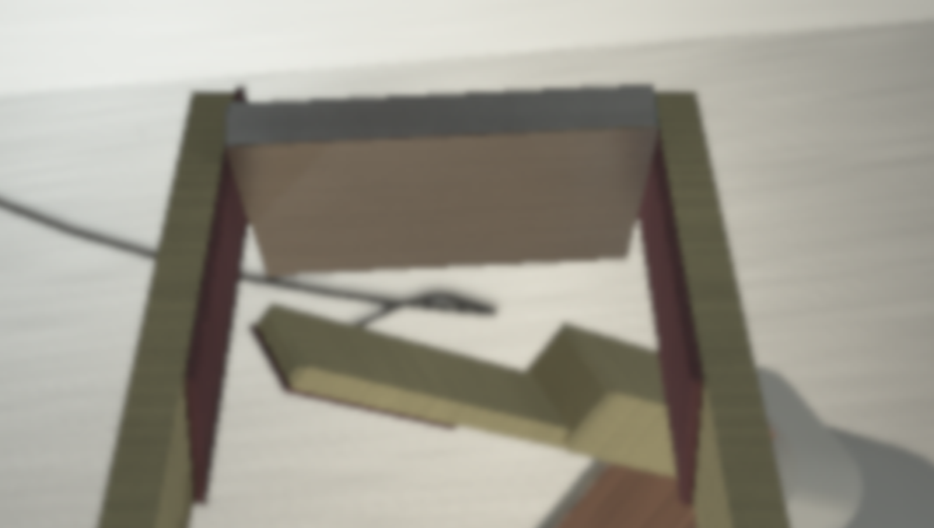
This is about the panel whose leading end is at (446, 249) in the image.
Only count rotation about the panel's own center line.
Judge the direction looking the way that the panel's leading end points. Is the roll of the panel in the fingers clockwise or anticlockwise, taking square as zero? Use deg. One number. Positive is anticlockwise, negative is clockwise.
2
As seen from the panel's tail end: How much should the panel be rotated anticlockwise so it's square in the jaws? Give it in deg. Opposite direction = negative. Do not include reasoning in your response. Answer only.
-2
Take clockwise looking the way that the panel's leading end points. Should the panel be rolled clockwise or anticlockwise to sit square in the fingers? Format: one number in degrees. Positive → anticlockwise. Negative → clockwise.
-2
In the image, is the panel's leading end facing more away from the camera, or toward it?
Away
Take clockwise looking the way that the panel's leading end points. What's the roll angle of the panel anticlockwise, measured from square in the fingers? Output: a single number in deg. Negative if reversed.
2
